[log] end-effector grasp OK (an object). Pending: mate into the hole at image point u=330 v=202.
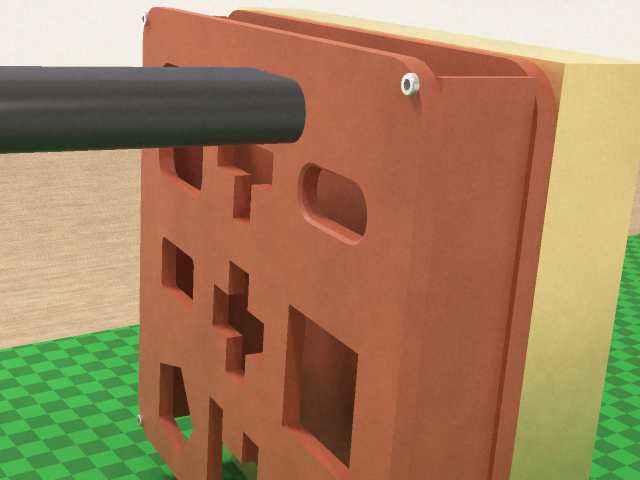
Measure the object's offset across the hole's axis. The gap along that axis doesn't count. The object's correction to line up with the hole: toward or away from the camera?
Away

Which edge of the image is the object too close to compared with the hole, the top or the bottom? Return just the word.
top

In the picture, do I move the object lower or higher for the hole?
Move it lower in the picture.

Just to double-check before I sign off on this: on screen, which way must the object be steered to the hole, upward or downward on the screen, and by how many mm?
Downward, 26.4 mm
